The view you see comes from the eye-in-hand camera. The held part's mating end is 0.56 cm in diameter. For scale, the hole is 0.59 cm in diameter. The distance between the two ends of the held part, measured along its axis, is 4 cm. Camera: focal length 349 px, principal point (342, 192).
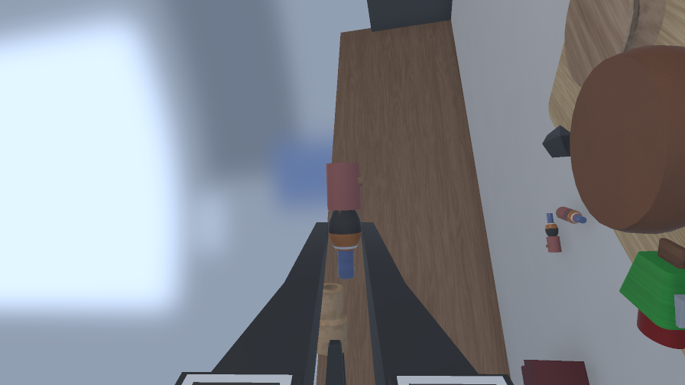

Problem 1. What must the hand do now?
Shift the held part 6 mm to the left and 12 mm further from the camera. Then push it straight in.
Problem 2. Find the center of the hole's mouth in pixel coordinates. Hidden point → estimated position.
(330, 286)
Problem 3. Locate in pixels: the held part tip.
(346, 276)
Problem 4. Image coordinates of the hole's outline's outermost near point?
(329, 289)
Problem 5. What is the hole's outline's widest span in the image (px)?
15
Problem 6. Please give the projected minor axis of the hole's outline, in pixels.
5
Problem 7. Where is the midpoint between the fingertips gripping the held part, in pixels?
(344, 227)
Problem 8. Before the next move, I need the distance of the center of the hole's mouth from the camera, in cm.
14.0 cm
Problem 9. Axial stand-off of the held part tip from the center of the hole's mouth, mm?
8 mm
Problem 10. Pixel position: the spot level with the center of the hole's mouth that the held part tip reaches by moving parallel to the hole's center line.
(346, 298)
